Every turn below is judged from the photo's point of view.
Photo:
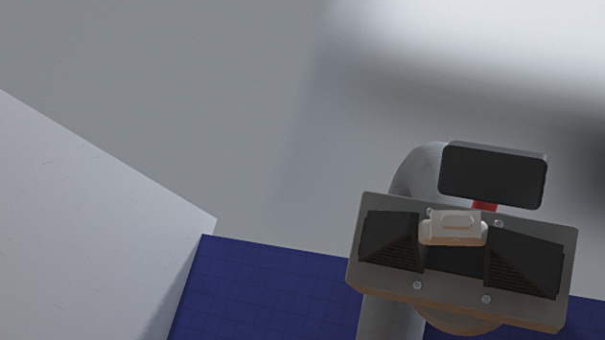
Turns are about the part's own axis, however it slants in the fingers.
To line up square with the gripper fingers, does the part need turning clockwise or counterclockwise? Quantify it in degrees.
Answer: 10 deg clockwise
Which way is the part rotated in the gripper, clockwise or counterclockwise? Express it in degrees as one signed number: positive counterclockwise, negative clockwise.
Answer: 10
